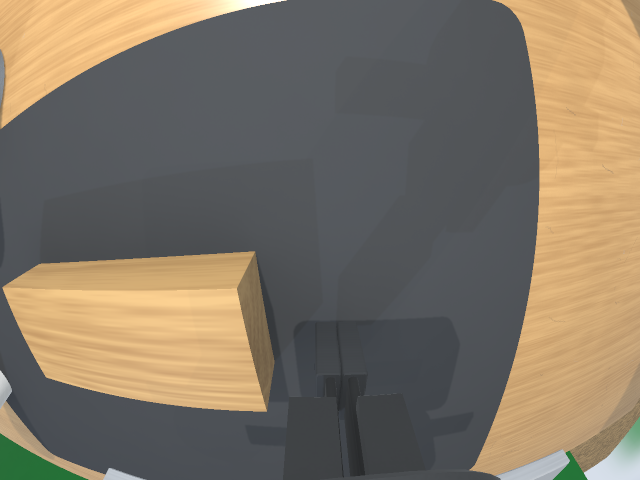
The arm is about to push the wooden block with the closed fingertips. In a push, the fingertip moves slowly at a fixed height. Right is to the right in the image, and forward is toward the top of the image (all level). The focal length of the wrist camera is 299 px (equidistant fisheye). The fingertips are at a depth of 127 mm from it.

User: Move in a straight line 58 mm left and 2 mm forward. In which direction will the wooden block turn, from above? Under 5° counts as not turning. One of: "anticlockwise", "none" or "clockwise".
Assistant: none

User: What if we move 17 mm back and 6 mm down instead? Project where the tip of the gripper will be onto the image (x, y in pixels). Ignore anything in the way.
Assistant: (333, 365)
